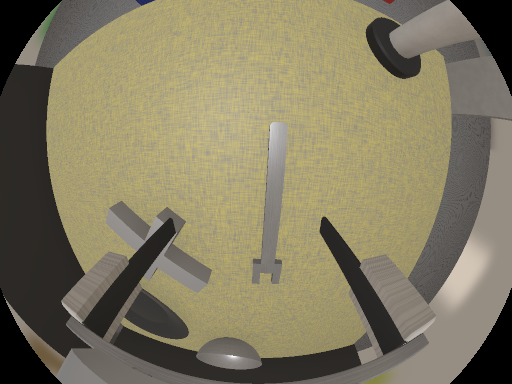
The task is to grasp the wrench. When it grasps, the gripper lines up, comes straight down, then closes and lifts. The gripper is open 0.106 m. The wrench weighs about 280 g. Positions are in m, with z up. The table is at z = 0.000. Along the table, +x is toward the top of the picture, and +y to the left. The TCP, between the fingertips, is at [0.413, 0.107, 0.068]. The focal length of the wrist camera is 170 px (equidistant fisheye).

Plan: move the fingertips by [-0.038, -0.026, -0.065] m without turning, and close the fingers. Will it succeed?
Yes.
